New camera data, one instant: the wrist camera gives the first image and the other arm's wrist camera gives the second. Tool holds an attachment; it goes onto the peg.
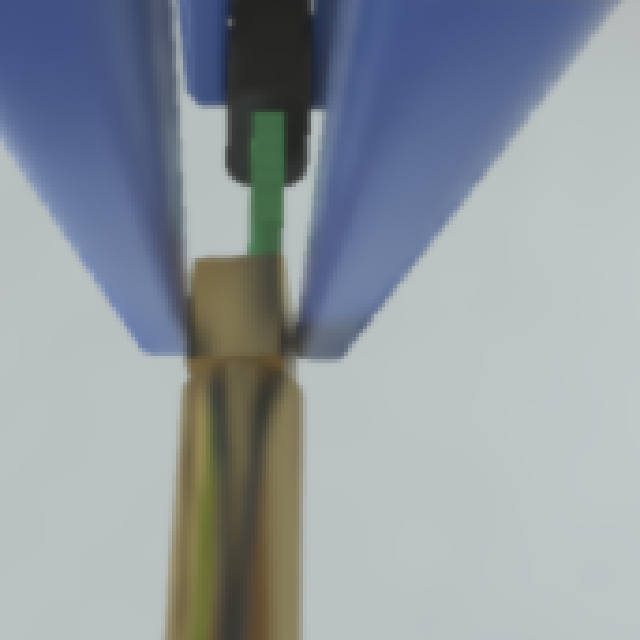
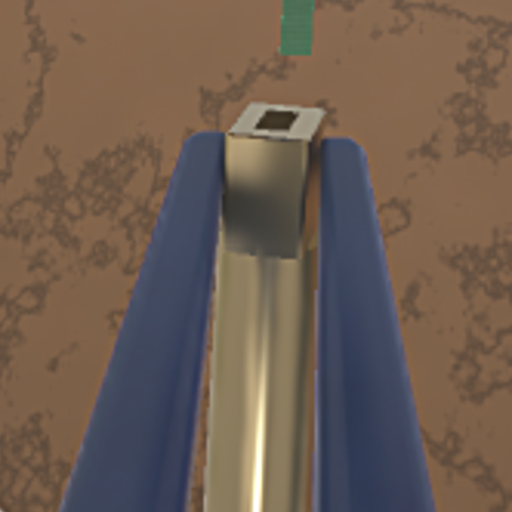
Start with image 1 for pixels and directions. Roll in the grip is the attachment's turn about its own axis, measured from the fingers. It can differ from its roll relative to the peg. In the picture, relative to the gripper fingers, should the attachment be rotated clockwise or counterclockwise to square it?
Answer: It should be rotated clockwise.
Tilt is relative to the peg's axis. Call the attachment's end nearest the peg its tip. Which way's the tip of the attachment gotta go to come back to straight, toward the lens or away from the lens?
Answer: Away
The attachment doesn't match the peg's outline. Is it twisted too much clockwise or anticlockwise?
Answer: anticlockwise
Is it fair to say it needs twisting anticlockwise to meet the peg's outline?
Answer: No
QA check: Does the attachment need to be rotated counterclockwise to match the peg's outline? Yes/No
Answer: No
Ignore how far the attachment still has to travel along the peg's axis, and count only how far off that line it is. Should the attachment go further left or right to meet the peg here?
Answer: right
